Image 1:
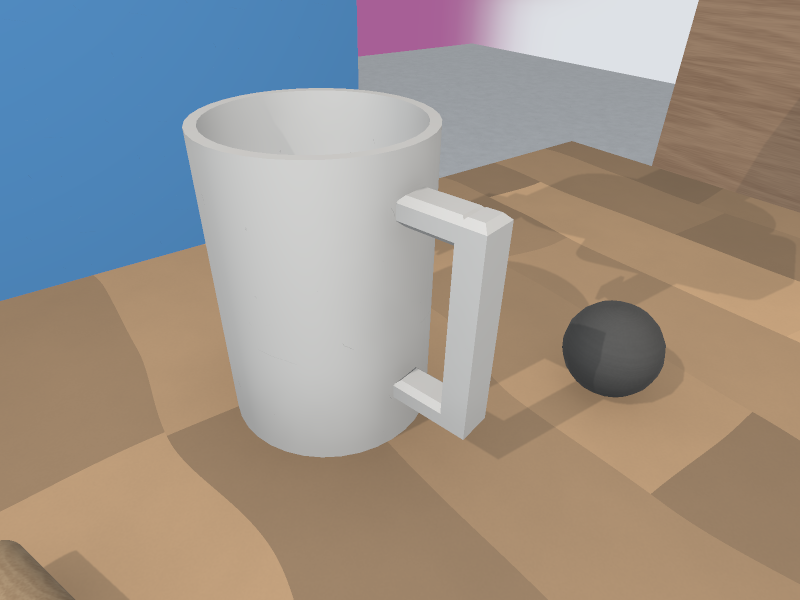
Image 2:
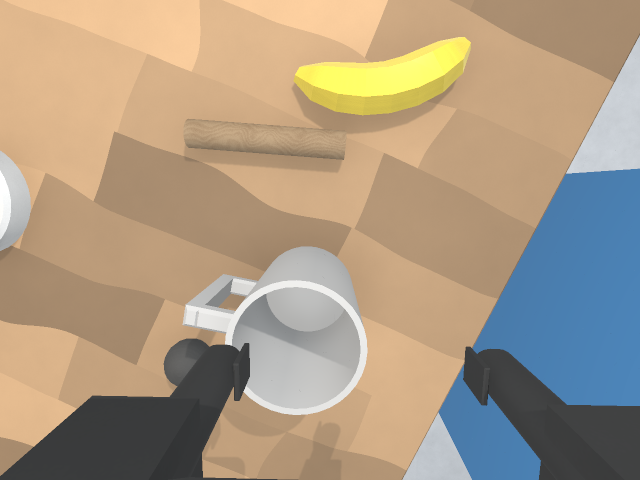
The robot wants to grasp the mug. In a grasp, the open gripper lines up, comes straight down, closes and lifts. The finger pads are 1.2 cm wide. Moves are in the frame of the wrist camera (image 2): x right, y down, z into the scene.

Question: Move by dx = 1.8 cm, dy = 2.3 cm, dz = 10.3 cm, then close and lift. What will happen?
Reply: It's held firmly, and lifts cleanly.
